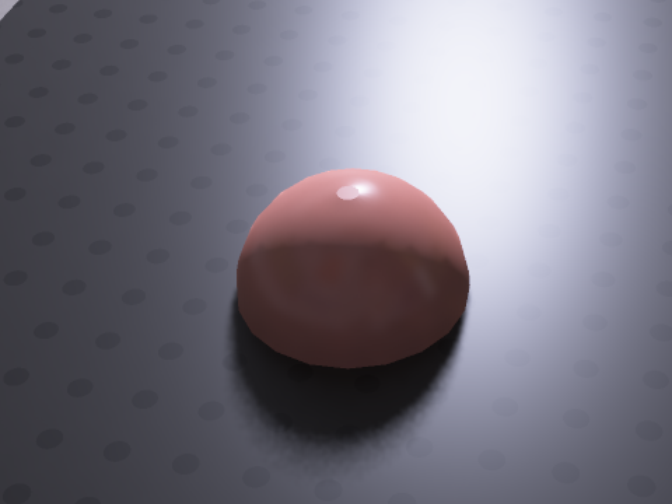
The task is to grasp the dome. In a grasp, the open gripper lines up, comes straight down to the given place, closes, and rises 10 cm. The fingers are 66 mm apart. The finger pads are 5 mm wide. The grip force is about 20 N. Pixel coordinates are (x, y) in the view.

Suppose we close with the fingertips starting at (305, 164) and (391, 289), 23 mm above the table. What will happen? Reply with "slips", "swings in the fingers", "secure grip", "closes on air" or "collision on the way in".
slips
